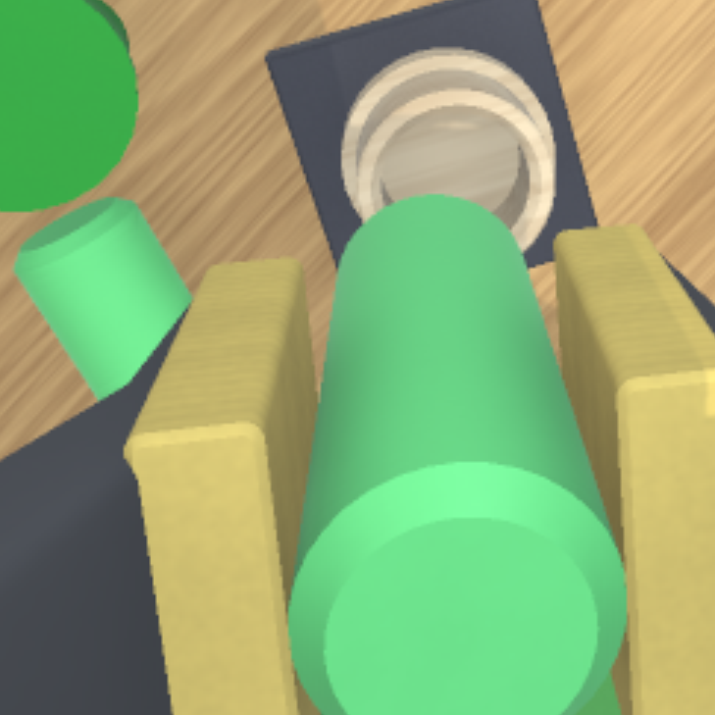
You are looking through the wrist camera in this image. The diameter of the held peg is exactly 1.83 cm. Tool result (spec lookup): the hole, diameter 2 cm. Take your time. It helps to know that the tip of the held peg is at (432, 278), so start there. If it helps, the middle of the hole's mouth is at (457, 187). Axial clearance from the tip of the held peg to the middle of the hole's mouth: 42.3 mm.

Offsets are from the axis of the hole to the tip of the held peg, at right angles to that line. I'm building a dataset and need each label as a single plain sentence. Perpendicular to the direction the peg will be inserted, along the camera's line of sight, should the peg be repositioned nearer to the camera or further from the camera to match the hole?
It should be repositioned further from the camera.

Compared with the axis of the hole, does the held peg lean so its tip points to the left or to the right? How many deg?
1° right

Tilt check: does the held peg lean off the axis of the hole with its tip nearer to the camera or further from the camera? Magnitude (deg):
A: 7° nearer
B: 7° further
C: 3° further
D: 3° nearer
C
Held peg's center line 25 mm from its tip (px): (441, 386)
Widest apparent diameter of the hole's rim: 150 px
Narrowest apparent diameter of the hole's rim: 141 px
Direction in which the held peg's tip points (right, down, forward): [-0.14, -0.21, 0.97]
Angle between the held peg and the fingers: 0°
